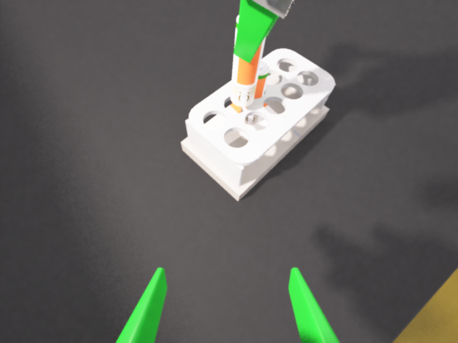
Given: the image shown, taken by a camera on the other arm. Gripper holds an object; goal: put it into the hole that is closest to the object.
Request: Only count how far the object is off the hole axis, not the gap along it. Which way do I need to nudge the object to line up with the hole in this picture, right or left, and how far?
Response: Left, 5.6 mm
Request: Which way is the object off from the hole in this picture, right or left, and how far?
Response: Right, 5.6 mm
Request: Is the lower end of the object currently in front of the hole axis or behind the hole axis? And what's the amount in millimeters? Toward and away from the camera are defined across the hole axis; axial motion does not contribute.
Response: In front, 1.7 mm
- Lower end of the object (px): (242, 98)
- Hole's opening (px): (235, 104)
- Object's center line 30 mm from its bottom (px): (245, 70)
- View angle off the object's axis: 45°
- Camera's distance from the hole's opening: 24.0 cm
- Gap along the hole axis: 10.7 mm
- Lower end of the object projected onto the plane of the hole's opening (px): (241, 106)
